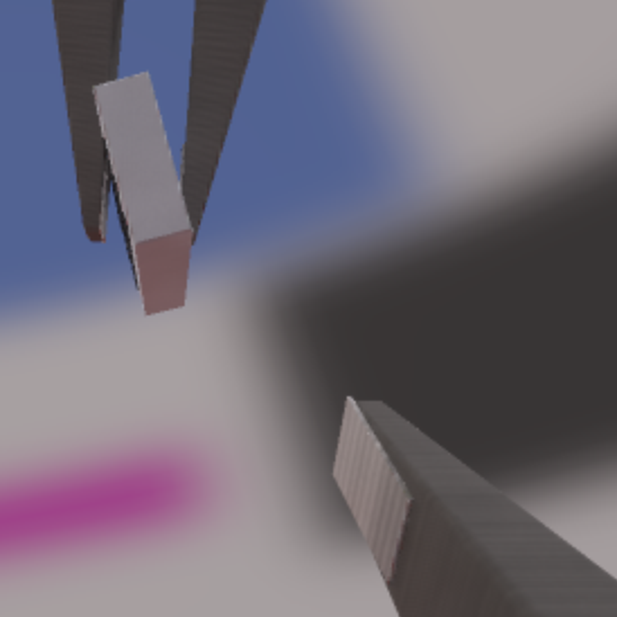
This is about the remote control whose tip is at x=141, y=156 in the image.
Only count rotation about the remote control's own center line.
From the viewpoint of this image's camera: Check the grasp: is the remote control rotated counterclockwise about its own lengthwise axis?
yes
